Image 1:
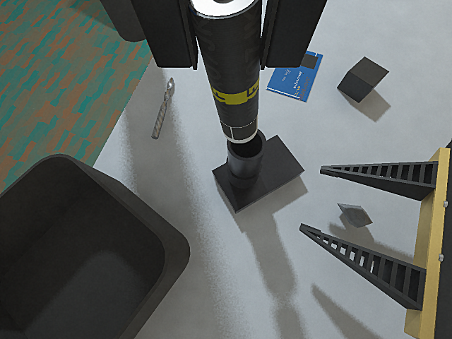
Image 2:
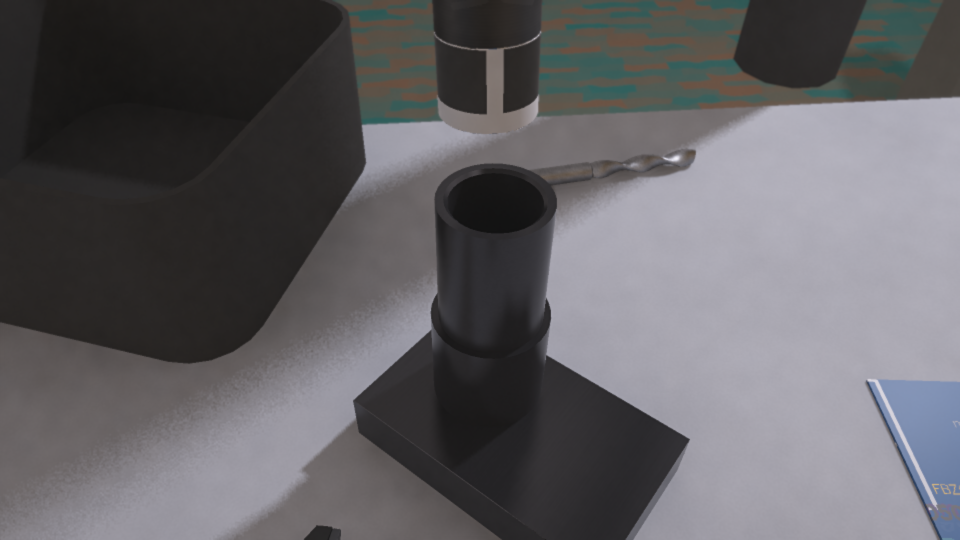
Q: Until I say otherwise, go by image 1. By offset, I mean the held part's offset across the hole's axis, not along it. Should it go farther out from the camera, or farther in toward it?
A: Farther out from the camera, 1 mm.
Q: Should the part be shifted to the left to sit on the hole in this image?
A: No
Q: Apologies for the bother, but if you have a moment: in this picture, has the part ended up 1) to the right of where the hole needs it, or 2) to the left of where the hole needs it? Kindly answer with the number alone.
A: 2
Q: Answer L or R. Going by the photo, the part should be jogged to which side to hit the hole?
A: R
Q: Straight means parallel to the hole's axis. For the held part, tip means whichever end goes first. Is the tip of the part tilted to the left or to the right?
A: The tip is tilted to the right.
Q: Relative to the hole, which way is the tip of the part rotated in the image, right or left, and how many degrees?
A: Right, 5 degrees
